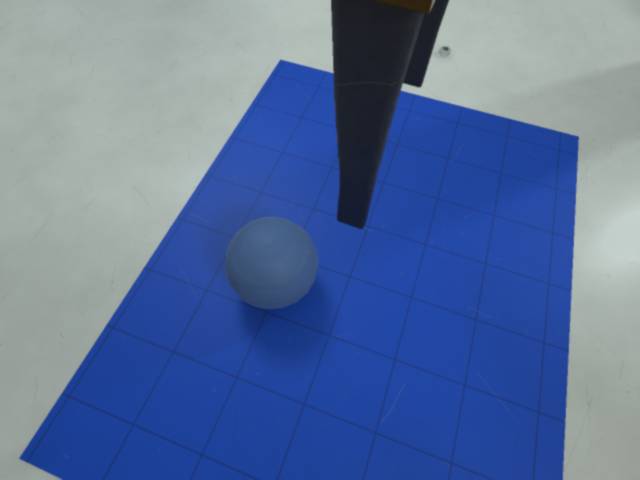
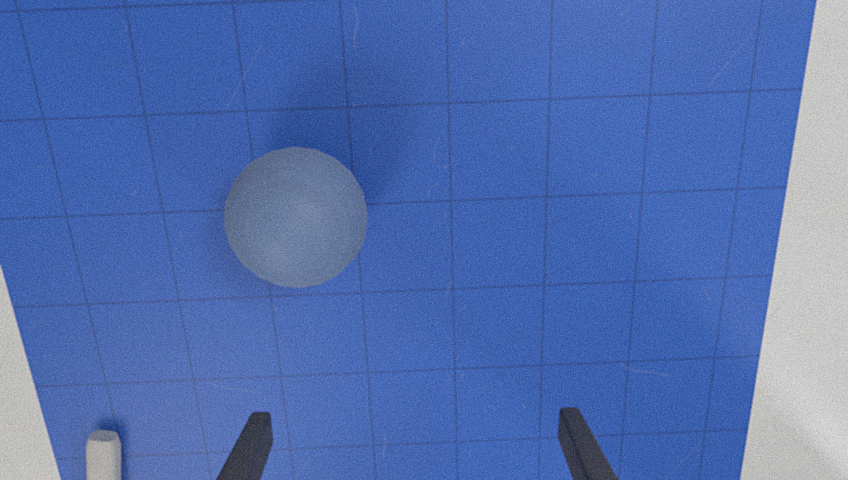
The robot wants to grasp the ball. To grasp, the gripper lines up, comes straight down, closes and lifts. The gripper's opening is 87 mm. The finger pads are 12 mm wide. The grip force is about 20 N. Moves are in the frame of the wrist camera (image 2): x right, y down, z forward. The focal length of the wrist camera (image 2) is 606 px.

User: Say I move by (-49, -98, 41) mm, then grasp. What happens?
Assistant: The fingers miss it, and close on air.
